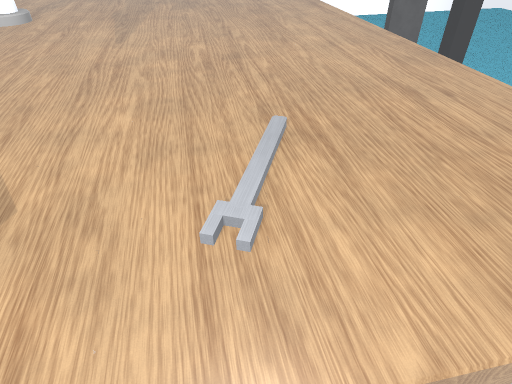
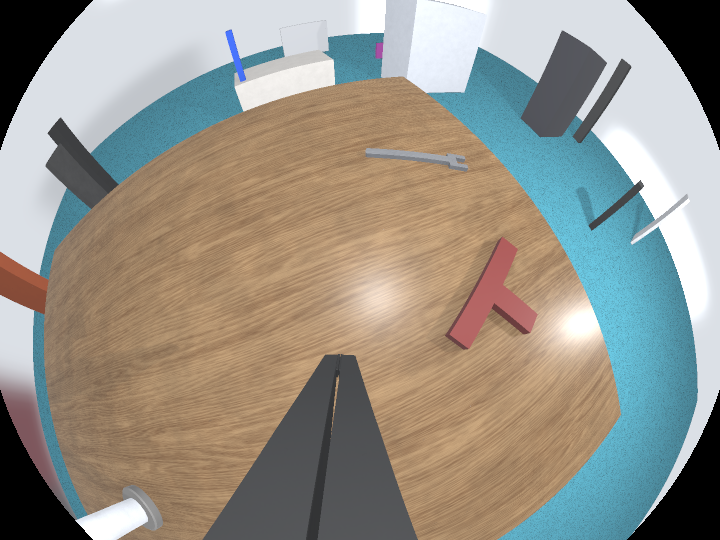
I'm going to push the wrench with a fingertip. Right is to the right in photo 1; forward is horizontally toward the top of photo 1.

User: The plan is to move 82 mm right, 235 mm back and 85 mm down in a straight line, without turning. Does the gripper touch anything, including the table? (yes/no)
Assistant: no
